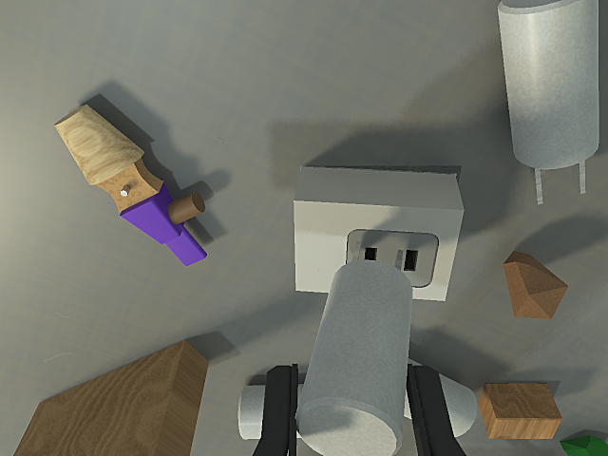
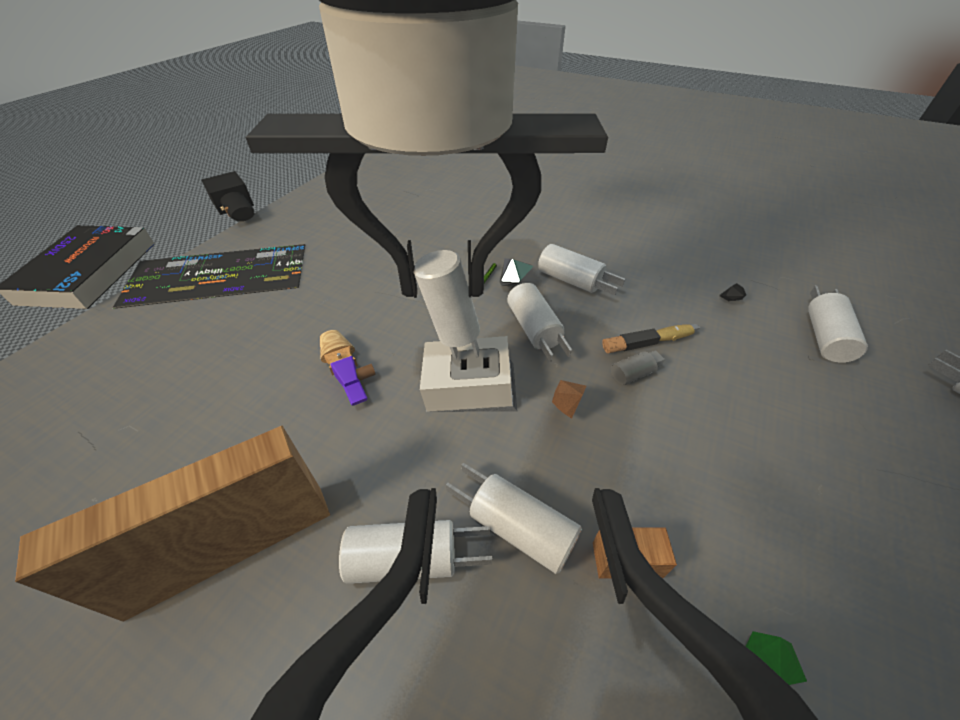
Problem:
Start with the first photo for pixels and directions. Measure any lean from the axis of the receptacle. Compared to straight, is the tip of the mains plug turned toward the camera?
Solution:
No

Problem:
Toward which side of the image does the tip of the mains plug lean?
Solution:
Right

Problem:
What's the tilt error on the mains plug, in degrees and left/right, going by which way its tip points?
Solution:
6° right

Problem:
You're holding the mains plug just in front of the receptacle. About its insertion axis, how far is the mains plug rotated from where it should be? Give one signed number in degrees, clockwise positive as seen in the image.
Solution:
+5°

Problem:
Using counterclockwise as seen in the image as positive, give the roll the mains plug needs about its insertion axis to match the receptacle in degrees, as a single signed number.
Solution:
5

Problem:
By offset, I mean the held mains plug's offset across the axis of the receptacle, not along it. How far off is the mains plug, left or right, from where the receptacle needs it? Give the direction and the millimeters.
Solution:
3.8 mm left

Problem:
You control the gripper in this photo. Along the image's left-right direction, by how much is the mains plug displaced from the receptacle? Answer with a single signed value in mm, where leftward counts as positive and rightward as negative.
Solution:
+3.8 mm

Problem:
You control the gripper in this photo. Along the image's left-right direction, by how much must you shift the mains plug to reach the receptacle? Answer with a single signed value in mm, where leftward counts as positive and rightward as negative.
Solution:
-3.8 mm

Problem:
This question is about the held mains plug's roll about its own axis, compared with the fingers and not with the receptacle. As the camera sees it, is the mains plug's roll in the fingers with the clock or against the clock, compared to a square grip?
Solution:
with the clock

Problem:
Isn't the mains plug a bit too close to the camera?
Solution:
Yes

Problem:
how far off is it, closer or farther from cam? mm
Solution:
closer, 4.9 mm

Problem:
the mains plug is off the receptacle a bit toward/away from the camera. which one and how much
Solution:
toward, 4.9 mm
